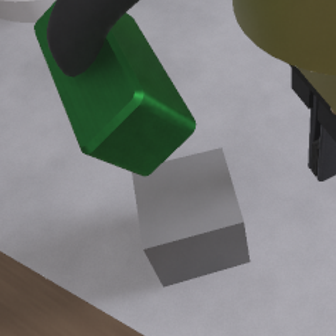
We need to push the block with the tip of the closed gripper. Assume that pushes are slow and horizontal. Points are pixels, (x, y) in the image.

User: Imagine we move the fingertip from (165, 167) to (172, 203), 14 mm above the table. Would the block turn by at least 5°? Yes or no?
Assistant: Yes
